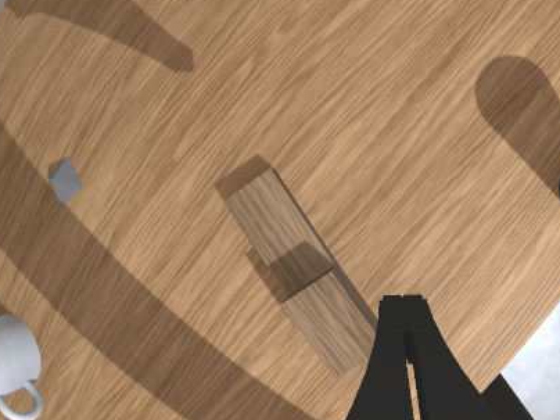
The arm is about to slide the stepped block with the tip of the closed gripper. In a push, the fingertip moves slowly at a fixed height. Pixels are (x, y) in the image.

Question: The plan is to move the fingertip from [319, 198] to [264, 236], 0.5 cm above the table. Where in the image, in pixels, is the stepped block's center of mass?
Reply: [316, 288]

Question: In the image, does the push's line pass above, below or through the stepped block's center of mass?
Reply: Above it

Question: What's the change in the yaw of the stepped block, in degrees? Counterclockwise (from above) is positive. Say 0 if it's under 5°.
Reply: 30
